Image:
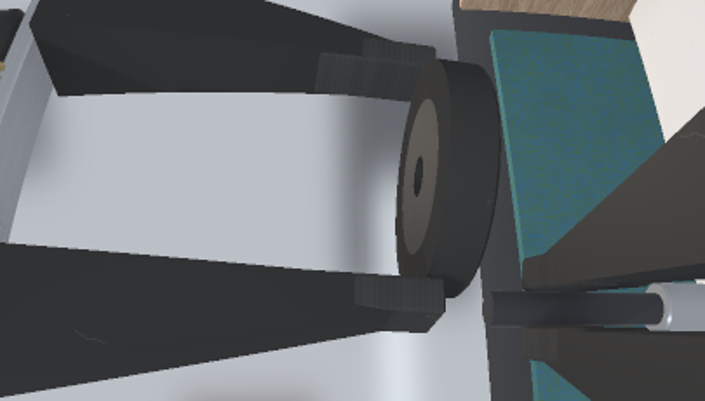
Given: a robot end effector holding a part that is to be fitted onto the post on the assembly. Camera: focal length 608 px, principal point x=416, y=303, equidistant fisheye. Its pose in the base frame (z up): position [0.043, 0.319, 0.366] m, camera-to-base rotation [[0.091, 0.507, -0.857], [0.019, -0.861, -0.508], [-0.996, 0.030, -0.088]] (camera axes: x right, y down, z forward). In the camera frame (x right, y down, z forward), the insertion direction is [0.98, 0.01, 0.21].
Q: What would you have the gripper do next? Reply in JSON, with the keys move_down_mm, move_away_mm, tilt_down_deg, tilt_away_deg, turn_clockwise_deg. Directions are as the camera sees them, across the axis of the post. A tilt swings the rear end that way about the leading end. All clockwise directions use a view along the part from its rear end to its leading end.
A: {"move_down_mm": 29.9, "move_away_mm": -9.8, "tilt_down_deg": 3, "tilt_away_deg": 0, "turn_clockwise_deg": 0}

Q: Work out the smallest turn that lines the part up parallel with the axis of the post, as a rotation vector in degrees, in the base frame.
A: [3, 1, 0]

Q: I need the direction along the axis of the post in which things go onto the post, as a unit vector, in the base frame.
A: [-0.09, -0.09, -0.99]

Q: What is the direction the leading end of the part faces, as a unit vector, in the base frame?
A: [-0.07, -0.14, -0.99]

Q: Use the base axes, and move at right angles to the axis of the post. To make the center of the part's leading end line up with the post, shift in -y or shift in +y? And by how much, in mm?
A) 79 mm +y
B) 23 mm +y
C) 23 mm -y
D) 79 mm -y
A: C
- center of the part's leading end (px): x=461, y=180
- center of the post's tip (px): x=487, y=308
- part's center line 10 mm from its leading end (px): x=421, y=176
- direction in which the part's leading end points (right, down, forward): [0.98, 0.06, 0.21]
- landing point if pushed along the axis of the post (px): x=479, y=182
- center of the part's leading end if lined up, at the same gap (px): x=469, y=308
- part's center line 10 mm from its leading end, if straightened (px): x=421, y=178
